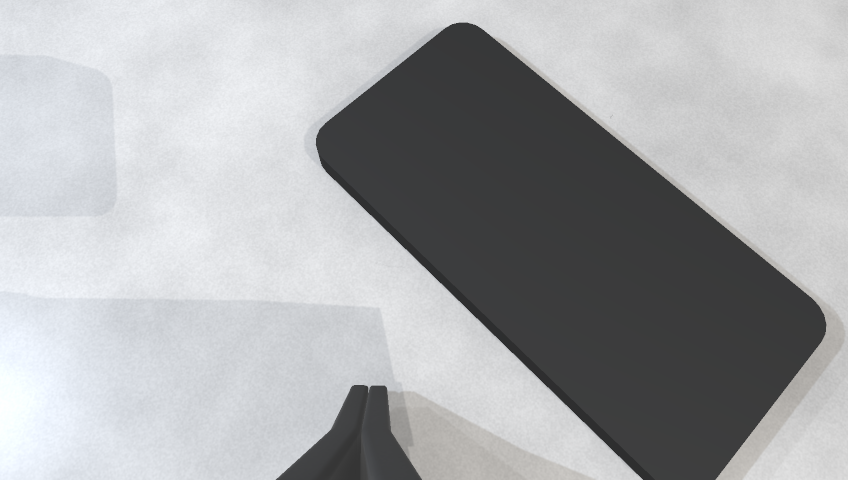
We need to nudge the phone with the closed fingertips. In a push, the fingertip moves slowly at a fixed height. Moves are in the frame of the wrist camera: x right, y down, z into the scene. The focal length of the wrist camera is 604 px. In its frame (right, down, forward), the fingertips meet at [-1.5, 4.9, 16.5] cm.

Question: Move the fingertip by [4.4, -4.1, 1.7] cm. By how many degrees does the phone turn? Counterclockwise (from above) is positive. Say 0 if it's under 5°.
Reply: 0
